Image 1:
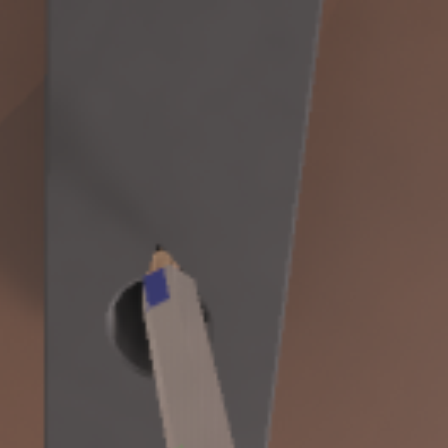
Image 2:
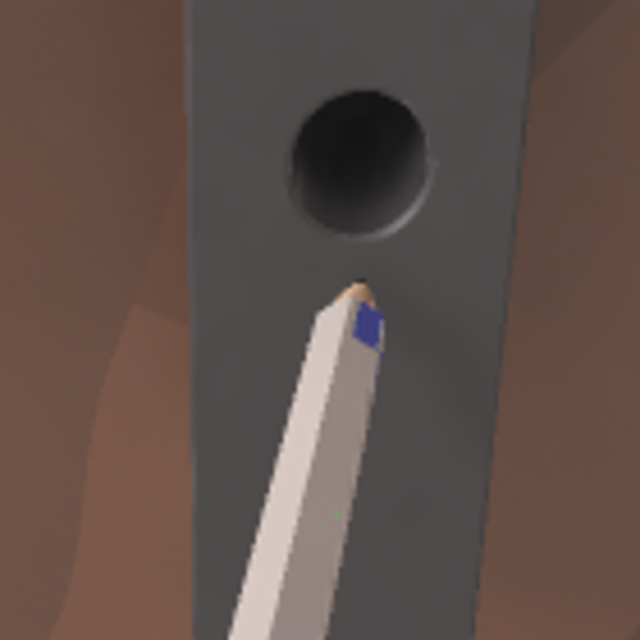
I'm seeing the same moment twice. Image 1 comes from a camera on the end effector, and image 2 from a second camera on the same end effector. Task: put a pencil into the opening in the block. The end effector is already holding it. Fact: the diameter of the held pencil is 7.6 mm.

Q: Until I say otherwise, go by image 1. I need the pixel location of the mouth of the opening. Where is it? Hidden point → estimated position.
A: [159, 328]

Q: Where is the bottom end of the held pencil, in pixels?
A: [159, 247]

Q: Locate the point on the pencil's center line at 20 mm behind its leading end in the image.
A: [172, 311]

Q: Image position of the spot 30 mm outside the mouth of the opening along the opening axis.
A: [149, 425]

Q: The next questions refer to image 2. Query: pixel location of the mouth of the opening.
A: [359, 166]

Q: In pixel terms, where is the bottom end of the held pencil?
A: [362, 281]

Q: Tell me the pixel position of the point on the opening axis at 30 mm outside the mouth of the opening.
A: [374, 280]

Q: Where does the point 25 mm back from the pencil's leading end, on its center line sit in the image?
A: [340, 375]

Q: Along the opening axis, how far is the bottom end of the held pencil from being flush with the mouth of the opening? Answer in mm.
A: 0 mm

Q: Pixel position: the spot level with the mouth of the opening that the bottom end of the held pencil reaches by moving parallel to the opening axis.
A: [361, 280]

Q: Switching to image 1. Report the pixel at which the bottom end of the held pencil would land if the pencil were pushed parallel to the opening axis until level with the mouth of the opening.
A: [159, 246]

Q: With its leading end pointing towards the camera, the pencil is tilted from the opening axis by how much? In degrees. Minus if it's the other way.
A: 1

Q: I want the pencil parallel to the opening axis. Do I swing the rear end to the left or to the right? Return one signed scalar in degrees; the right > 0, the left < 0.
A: -8

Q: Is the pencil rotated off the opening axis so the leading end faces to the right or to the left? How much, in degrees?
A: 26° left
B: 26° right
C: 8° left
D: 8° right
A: C

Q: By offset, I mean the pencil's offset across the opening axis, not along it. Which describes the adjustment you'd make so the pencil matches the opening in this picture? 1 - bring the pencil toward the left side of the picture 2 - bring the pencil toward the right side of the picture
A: 2

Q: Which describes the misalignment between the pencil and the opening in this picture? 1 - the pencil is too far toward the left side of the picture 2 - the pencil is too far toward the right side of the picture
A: 1

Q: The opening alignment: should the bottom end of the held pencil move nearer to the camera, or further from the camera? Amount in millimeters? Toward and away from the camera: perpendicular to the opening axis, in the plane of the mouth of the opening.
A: 11 mm further

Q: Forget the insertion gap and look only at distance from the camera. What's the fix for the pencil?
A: Move it away from the camera.
